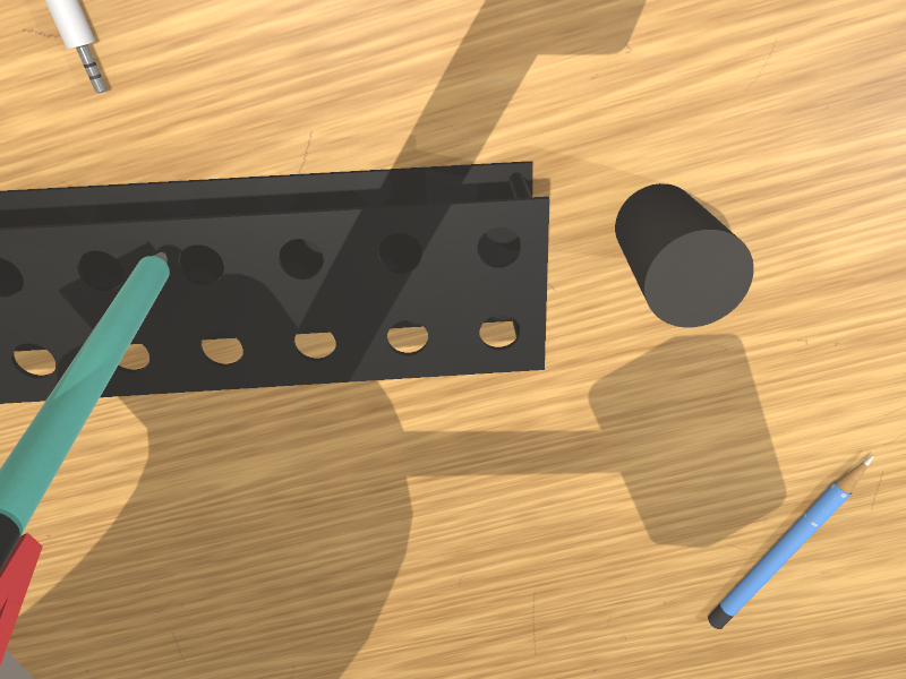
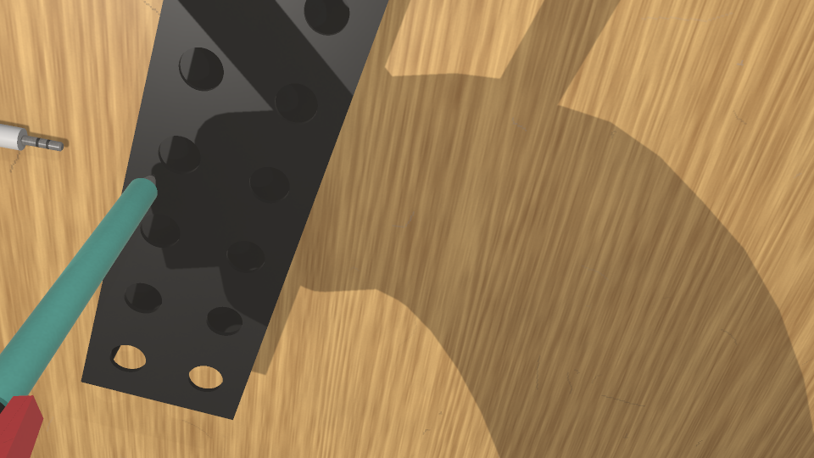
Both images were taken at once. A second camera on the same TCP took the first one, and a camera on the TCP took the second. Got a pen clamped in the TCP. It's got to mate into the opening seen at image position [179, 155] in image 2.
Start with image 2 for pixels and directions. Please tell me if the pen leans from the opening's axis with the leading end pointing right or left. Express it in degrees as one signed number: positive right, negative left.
-1
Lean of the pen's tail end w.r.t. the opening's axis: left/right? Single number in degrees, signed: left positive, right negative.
-1
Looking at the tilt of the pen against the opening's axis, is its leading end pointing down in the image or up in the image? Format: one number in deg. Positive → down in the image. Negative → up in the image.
1
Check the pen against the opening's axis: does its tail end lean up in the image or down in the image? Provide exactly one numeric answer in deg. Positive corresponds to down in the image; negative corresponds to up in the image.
-1
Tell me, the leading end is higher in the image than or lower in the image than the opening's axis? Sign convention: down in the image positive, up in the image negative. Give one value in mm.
6.1
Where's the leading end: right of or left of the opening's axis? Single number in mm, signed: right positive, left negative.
-8.8
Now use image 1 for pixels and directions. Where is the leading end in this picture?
(164, 252)
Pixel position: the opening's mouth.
(201, 265)
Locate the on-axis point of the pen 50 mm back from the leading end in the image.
(109, 340)
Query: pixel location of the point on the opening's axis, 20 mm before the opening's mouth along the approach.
(183, 296)
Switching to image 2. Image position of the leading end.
(153, 175)
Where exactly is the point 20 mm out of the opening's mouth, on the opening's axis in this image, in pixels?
(162, 181)
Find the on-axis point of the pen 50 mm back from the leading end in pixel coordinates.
(100, 250)
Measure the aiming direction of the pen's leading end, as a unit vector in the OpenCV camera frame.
[-0.06, -0.48, 0.87]
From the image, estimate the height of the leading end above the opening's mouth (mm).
2.0 mm
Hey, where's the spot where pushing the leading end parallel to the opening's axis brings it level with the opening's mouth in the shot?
(155, 172)
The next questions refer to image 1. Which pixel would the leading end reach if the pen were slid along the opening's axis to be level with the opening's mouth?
(166, 249)
